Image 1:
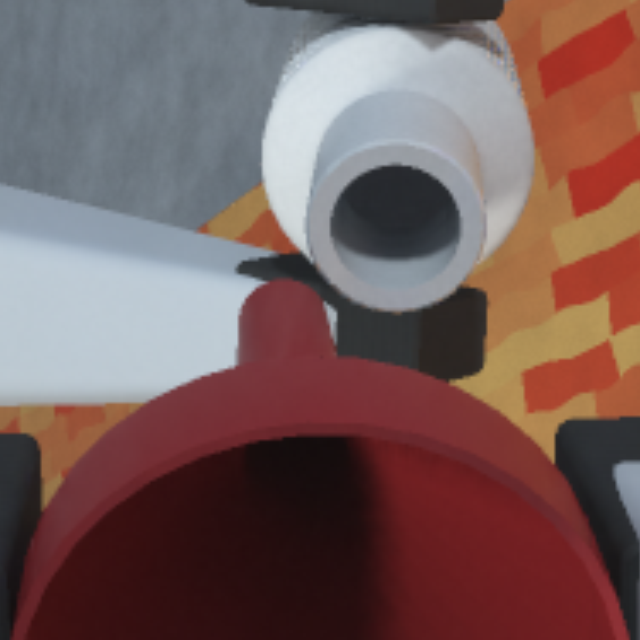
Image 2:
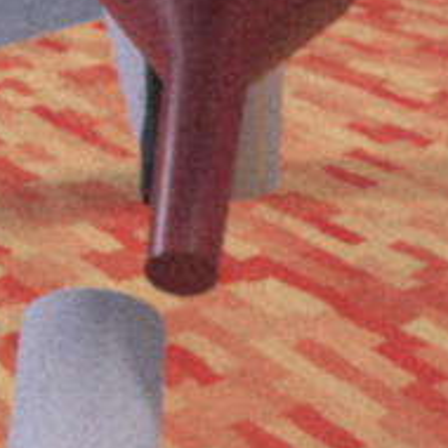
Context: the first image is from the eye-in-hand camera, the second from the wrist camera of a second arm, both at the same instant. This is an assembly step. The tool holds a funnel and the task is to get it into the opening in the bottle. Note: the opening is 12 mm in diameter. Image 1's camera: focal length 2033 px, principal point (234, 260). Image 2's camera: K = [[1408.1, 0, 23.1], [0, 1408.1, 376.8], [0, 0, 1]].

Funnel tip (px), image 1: (283, 320)
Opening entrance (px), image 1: (395, 227)
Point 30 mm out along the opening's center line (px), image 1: (392, 331)
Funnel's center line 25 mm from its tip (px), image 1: (294, 437)
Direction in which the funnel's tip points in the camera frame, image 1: [-0.01, -0.35, 0.94]
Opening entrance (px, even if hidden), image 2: (93, 322)
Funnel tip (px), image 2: (181, 274)
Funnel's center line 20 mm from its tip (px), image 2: (198, 138)
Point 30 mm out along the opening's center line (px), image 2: (110, 113)
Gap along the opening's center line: 1.3 mm
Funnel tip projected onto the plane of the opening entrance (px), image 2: (180, 284)
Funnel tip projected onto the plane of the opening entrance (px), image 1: (283, 315)
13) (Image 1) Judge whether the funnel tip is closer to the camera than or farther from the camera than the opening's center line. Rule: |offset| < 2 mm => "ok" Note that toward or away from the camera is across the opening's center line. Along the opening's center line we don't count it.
Farther
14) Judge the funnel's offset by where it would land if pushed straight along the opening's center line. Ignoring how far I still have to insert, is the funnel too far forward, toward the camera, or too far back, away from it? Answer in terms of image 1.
It's too far back.
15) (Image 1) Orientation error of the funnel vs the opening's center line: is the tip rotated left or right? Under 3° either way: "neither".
Left
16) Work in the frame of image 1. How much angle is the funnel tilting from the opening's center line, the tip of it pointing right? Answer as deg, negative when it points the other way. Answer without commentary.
-6
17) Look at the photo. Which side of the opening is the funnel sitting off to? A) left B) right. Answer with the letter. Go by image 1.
A
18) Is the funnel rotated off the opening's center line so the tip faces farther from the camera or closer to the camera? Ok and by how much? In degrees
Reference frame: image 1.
4° closer
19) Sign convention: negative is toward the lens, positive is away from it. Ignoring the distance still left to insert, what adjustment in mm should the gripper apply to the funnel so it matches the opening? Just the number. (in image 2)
9.6
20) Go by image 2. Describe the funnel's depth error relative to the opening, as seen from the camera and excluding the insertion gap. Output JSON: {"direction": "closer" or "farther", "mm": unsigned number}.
{"direction": "closer", "mm": 9.6}
